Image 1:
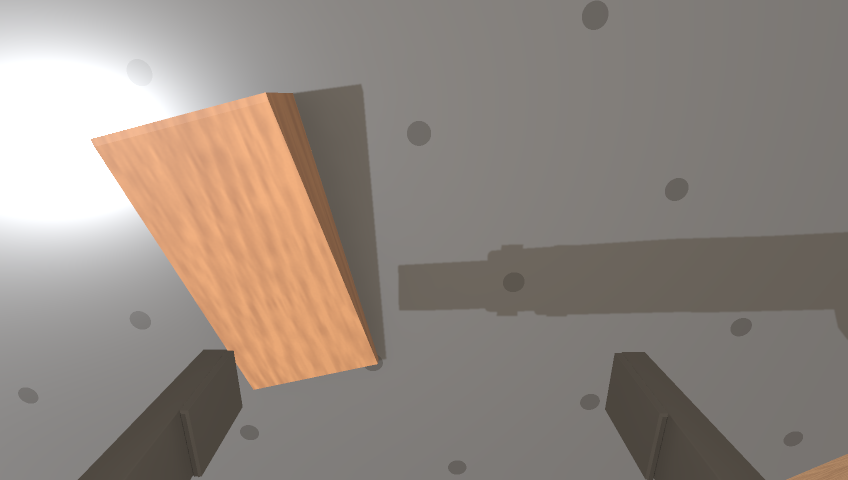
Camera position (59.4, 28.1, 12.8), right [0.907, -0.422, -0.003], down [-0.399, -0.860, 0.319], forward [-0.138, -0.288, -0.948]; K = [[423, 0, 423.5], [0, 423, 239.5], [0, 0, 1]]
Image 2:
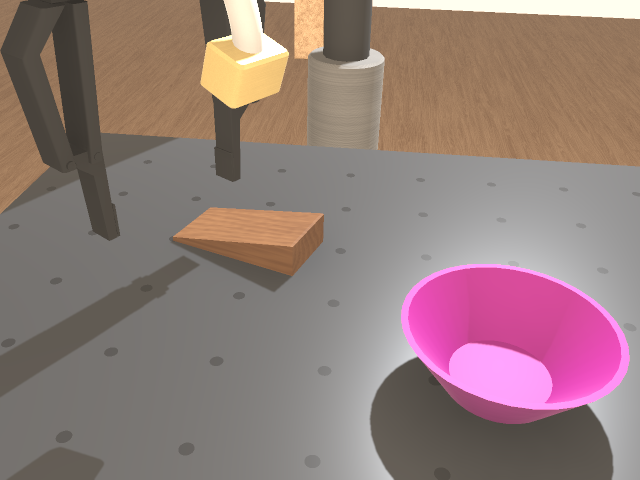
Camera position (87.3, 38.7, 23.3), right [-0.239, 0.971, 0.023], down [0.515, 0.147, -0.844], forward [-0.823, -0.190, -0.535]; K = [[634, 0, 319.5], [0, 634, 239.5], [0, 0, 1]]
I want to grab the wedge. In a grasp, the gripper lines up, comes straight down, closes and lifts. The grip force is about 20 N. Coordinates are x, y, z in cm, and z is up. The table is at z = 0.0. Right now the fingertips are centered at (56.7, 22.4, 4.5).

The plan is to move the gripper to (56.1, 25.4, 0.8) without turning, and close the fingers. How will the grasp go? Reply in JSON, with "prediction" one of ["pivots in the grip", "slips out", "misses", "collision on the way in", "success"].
{"prediction": "collision on the way in"}
